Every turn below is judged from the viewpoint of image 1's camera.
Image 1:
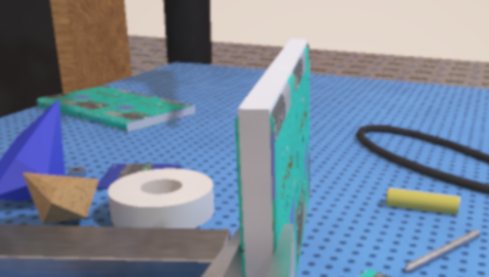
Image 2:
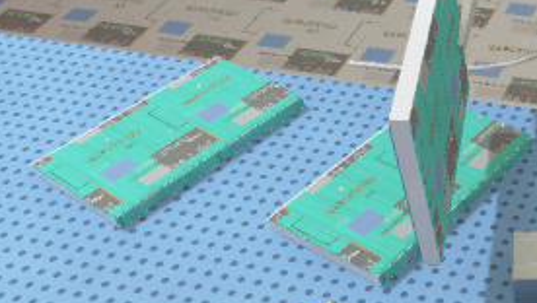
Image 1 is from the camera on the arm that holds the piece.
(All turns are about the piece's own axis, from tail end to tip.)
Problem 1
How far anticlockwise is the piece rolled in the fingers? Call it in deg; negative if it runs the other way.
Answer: -4
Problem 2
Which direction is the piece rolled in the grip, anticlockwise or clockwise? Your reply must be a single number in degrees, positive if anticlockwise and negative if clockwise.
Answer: -4
